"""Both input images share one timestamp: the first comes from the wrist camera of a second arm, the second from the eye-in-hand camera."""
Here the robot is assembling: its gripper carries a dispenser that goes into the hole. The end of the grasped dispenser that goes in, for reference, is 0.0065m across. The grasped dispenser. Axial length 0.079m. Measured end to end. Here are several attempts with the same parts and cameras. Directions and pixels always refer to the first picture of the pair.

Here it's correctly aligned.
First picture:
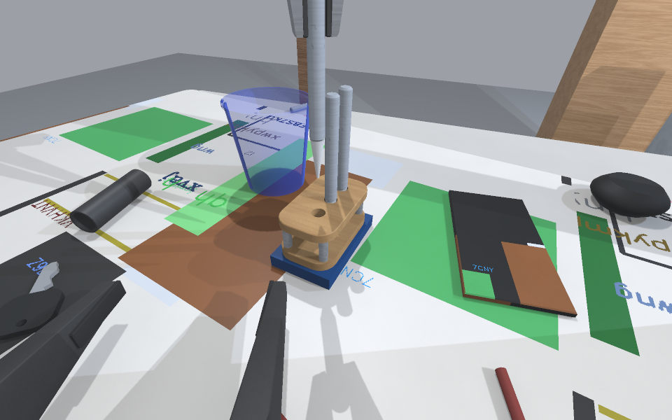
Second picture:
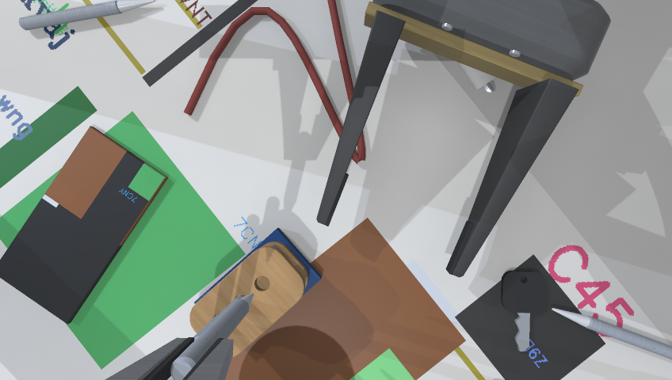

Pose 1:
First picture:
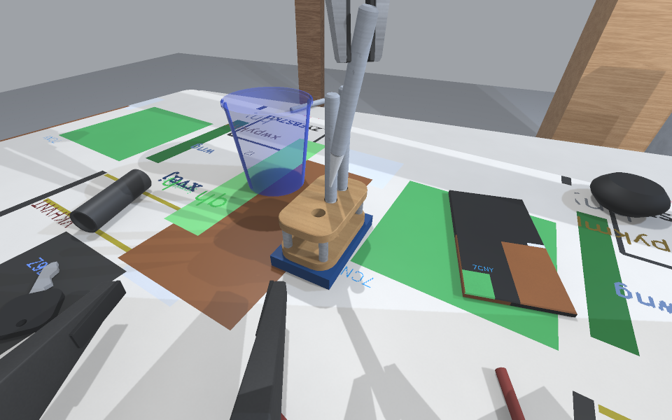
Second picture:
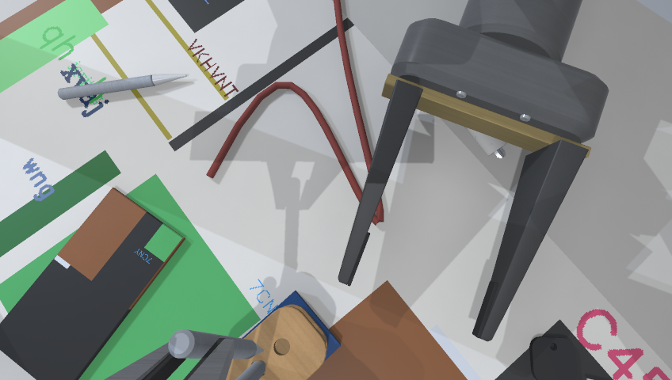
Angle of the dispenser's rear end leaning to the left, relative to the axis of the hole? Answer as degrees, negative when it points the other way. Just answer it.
-8.8
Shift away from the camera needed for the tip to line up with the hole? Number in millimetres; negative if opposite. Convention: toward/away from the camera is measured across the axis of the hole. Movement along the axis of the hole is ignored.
-1
